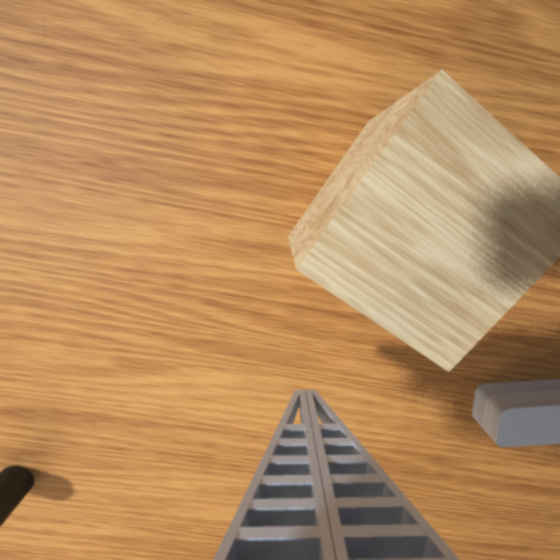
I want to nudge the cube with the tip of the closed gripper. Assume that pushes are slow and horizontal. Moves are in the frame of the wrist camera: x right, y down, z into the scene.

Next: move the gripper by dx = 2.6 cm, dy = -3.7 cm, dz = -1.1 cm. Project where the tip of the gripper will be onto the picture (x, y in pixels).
[397, 282]

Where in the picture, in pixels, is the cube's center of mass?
[402, 228]

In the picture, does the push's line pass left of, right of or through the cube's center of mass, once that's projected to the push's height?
Through it

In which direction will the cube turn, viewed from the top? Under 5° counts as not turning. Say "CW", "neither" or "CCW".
neither

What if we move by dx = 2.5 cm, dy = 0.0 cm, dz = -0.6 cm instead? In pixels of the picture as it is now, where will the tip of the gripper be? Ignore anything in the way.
[388, 403]

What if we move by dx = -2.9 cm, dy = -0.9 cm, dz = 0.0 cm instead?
[216, 367]

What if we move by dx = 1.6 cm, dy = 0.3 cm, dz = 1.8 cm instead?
[341, 385]

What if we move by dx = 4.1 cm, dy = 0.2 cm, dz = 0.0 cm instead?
[429, 401]

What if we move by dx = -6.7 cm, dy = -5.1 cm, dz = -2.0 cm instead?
[55, 231]

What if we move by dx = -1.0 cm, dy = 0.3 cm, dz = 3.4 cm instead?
[275, 373]

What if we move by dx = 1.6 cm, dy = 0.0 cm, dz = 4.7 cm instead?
[329, 358]
